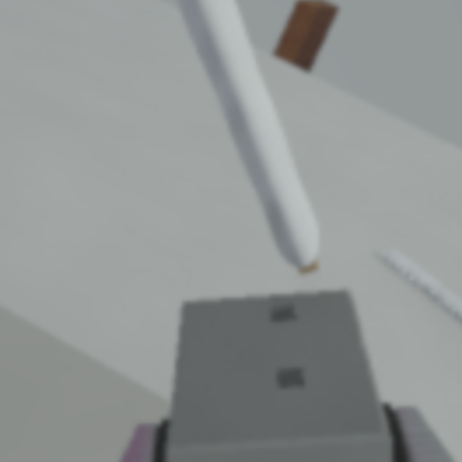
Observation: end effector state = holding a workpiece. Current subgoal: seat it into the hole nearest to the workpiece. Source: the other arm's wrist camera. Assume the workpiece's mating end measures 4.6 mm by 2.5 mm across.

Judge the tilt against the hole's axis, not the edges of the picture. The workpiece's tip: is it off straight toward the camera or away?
Away, by 30°.
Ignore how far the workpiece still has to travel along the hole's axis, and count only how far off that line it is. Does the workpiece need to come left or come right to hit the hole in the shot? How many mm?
Left, 3.2 mm
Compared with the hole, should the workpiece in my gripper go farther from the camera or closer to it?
It should go closer to the camera.
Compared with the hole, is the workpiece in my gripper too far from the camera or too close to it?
It's too far from the camera.
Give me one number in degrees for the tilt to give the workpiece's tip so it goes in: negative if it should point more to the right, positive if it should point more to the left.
+12°
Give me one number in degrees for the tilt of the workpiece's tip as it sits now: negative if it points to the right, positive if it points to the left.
-12°
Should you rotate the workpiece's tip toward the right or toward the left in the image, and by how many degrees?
Toward the left, 12°
